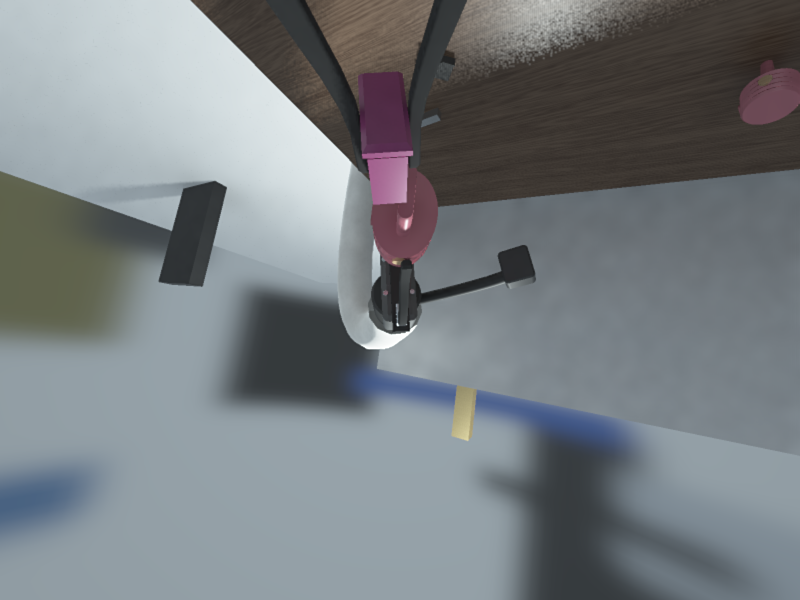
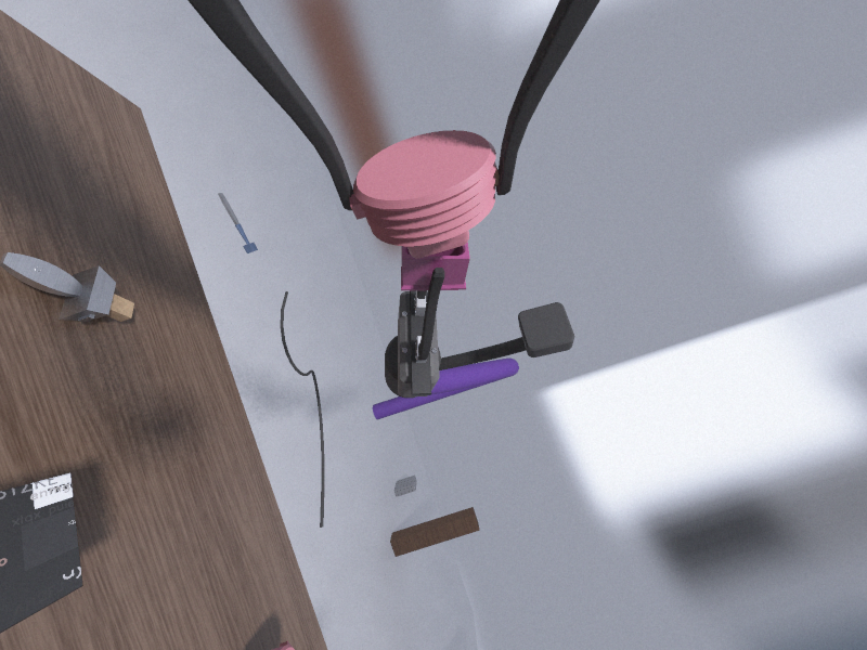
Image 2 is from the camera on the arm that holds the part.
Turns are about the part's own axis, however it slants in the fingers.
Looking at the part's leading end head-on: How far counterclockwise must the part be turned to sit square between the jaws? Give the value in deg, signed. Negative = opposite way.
9
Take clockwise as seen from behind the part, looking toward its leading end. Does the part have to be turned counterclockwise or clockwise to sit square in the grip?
Clockwise
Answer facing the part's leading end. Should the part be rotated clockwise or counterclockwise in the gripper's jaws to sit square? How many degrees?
9 deg counterclockwise
